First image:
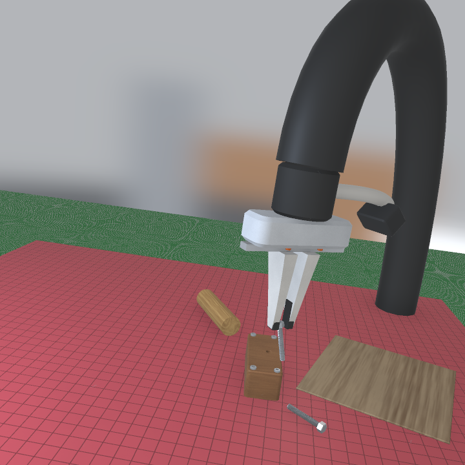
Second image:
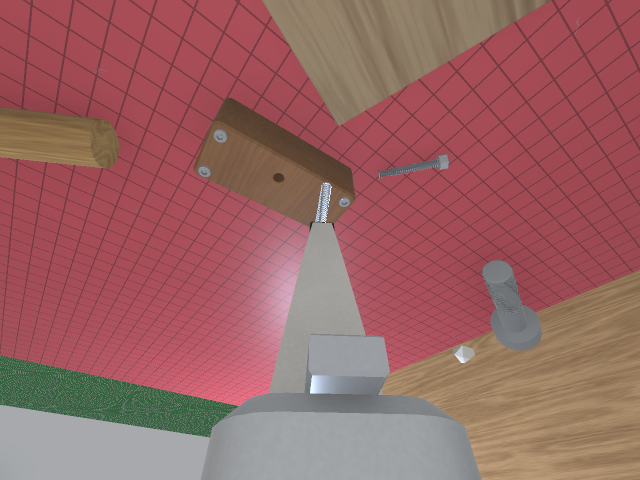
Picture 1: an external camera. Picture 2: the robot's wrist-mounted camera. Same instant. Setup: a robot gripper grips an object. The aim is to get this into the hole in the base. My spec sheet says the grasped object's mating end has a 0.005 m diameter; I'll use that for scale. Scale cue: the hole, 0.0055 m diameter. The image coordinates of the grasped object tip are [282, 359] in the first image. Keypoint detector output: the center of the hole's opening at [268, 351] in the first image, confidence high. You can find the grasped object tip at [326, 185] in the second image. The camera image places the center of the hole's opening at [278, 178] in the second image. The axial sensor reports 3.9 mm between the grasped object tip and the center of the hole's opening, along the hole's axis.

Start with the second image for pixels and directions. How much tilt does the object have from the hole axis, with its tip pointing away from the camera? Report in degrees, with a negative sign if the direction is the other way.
-10.4
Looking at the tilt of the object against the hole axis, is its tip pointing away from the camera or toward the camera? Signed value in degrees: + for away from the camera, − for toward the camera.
-10.4
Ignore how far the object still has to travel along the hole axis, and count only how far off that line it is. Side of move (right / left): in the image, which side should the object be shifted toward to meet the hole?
Left
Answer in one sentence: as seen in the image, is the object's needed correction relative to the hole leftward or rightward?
Its needed correction is leftward.
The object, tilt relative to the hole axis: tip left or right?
Right
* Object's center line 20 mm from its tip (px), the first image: [280, 340]
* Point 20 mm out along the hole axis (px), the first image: [271, 333]
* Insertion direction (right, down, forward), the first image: [-0.11, 0.96, 0.25]
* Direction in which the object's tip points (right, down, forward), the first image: [0.10, 0.97, 0.22]
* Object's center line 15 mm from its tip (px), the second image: [322, 208]
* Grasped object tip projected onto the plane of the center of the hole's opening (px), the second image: [326, 180]
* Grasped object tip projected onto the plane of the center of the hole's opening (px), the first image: [281, 363]
